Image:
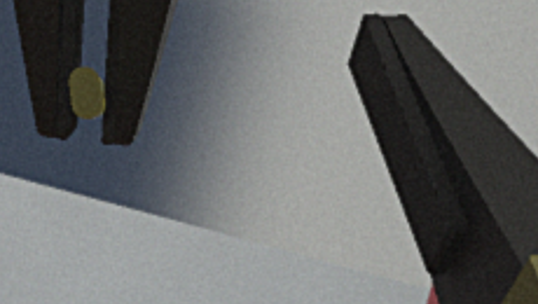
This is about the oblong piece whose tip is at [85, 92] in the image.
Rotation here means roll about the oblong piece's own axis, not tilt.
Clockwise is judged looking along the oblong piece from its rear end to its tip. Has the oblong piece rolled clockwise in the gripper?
Yes
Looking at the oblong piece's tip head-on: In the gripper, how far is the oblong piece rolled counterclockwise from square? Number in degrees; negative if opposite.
12
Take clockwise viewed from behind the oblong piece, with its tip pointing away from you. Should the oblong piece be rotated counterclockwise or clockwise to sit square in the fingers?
Counterclockwise
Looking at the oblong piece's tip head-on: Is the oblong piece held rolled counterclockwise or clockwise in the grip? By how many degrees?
Counterclockwise, 12 degrees
